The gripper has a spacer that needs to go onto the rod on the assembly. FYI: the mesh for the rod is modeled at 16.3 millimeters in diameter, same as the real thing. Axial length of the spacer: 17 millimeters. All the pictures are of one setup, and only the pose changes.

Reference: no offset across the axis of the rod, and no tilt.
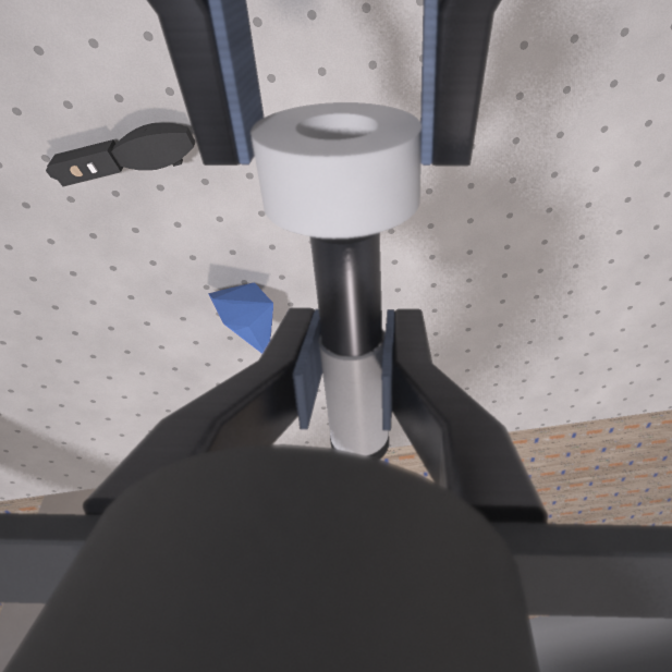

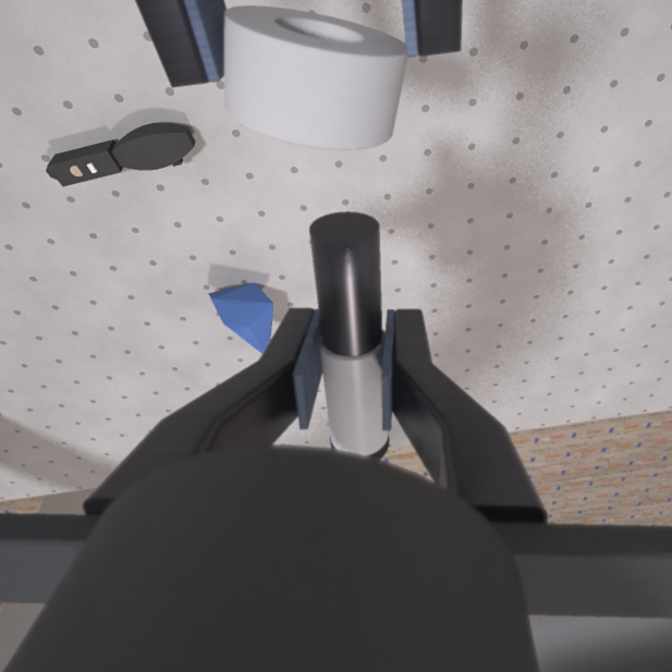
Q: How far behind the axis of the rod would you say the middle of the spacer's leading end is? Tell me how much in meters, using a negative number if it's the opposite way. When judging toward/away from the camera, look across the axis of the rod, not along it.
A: 0.0037

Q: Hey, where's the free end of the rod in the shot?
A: [344, 227]

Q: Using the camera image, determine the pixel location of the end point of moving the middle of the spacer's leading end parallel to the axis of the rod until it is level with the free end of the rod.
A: [321, 221]

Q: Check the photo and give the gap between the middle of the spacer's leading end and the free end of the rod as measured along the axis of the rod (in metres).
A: 0.0237 m

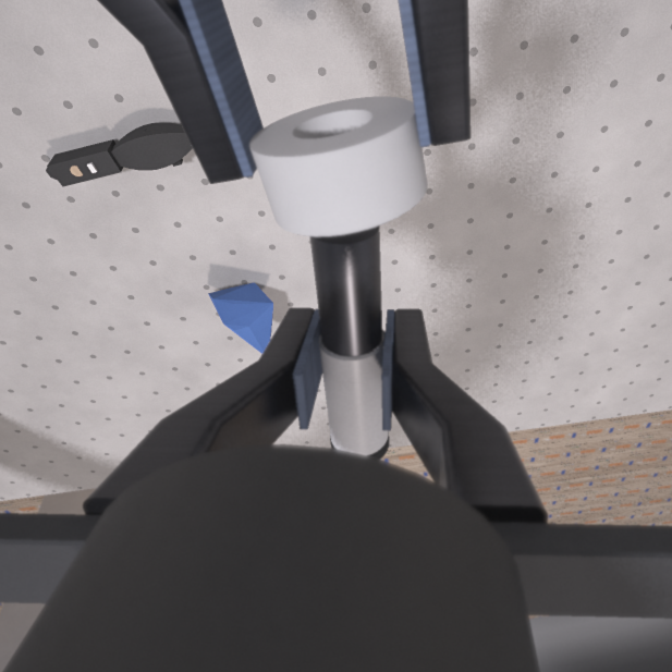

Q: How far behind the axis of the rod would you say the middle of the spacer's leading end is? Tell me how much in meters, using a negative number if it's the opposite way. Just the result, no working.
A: -0.0003

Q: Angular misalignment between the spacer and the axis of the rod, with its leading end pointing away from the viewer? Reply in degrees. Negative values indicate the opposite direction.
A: -2

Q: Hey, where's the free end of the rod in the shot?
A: [344, 227]

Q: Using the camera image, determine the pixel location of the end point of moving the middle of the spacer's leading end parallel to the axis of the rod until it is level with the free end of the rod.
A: [352, 227]

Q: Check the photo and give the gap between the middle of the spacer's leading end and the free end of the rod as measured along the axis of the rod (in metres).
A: 0.0070 m
